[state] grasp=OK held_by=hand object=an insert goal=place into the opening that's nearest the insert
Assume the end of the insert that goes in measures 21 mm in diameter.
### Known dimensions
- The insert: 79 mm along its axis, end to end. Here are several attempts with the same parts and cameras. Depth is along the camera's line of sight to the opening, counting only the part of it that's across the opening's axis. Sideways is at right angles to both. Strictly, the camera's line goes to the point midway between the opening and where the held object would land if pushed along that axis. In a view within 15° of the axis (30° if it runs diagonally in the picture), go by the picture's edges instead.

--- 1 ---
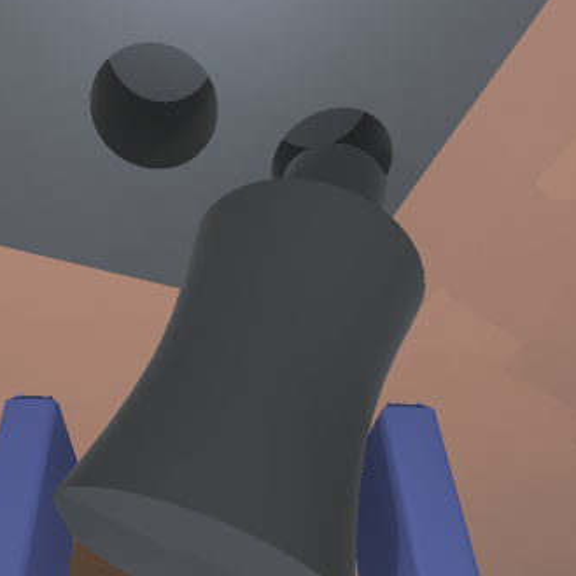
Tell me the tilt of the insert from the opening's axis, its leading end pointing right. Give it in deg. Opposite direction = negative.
19
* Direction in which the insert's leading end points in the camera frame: [0.35, -0.79, 0.50]

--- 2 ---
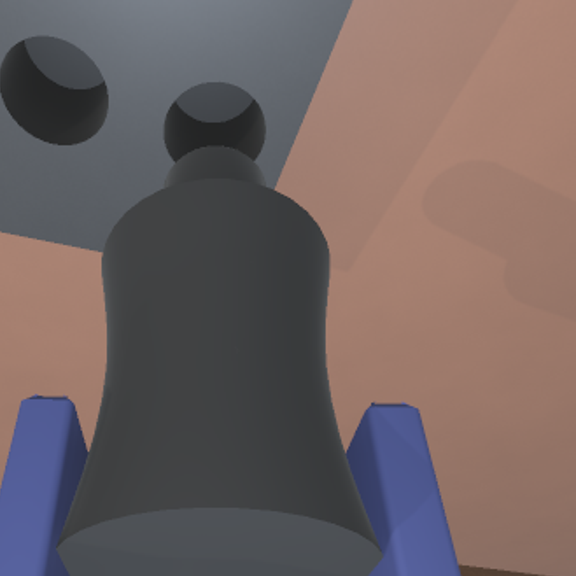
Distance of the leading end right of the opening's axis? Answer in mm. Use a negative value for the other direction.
0.0
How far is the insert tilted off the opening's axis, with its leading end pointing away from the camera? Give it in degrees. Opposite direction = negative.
0
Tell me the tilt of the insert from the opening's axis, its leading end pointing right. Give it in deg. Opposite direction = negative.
0
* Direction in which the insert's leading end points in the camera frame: [0.02, -0.81, 0.58]

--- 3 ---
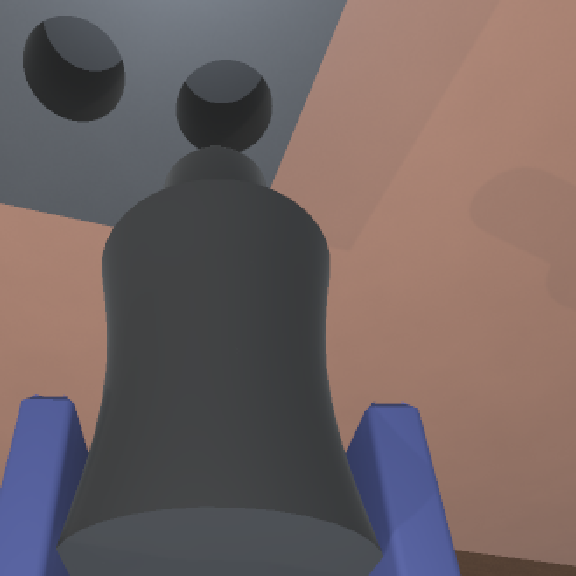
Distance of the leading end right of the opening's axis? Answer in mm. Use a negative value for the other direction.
-2.3
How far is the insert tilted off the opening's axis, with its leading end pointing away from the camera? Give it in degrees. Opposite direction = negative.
0
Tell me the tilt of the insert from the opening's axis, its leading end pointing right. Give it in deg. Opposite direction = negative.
0
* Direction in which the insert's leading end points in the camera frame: [0.02, -0.81, 0.58]

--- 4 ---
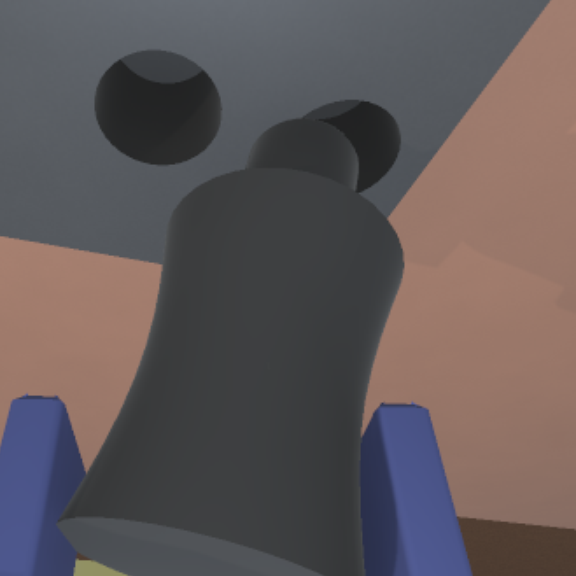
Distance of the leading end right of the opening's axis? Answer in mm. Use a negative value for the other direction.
-6.8
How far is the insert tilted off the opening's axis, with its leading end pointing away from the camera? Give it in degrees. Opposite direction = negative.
5
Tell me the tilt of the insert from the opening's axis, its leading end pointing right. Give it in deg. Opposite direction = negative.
12
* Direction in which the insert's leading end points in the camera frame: [0.25, -0.85, 0.46]

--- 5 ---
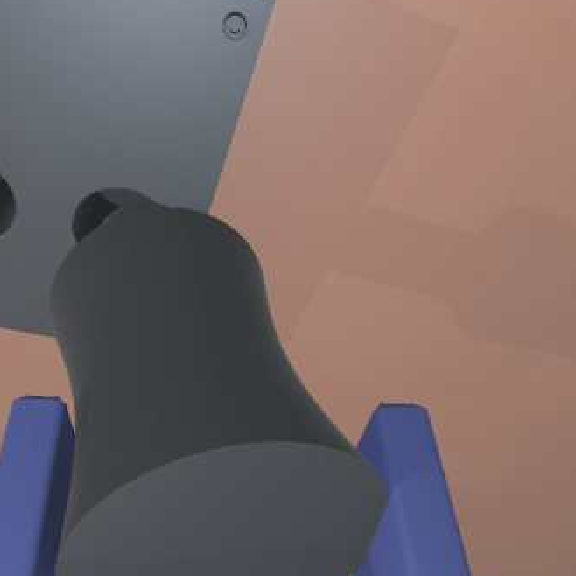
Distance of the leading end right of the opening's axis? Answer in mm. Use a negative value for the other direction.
4.9
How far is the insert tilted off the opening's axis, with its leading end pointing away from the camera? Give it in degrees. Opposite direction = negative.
12
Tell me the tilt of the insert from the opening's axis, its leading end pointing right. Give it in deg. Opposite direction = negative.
-11
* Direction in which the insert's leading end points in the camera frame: [-0.19, -0.67, 0.72]

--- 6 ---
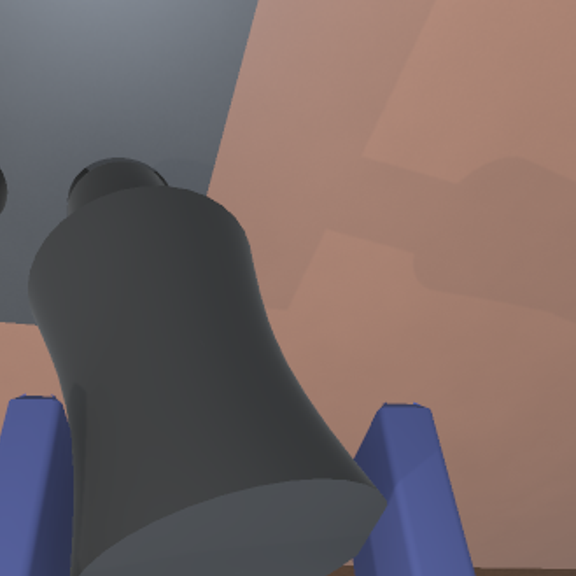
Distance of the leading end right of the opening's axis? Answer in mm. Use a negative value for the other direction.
-0.6
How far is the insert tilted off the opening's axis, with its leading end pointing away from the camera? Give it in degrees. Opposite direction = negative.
3
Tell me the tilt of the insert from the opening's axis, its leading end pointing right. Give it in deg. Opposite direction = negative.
-10
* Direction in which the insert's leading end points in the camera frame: [-0.26, -0.76, 0.59]

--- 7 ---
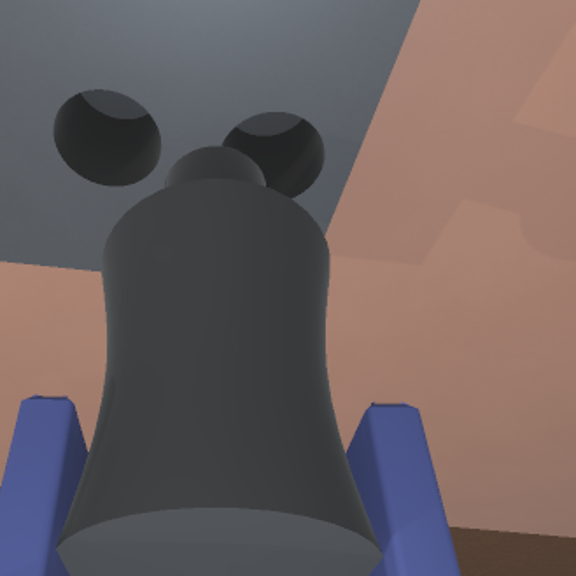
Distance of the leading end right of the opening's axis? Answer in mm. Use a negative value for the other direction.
-11.9
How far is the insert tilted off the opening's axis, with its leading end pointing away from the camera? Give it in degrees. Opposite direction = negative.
4
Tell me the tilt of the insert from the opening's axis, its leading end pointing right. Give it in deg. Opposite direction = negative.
-2
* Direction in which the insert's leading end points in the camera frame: [0.02, -0.81, 0.58]

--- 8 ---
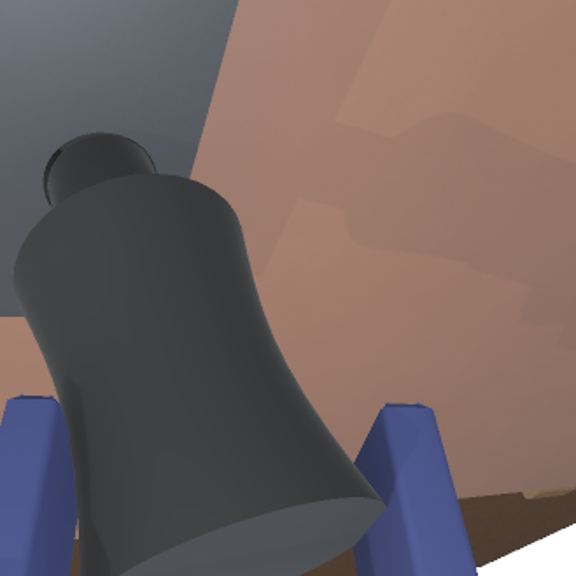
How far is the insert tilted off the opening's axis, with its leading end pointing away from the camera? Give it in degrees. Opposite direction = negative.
0
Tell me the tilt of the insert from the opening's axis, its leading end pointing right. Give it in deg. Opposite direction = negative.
-6
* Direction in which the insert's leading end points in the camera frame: [-0.30, -0.82, 0.49]
